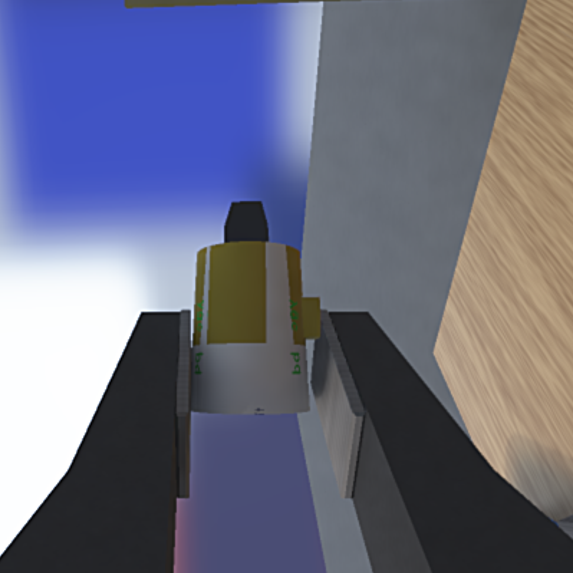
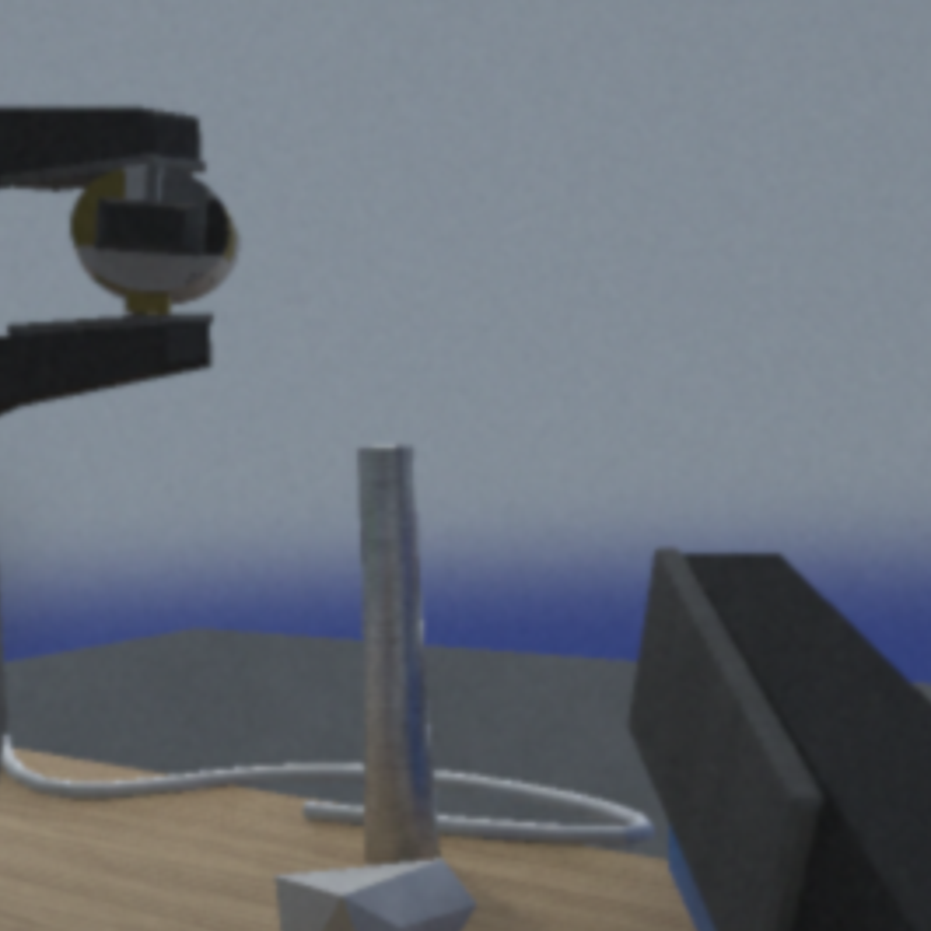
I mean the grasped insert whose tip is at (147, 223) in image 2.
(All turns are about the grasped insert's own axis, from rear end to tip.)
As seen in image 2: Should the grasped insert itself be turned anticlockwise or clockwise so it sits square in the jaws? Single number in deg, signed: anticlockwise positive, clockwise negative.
7

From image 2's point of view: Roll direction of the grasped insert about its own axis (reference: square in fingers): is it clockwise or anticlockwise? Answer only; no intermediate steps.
clockwise

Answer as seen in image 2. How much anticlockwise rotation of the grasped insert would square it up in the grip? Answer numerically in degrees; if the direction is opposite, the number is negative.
7
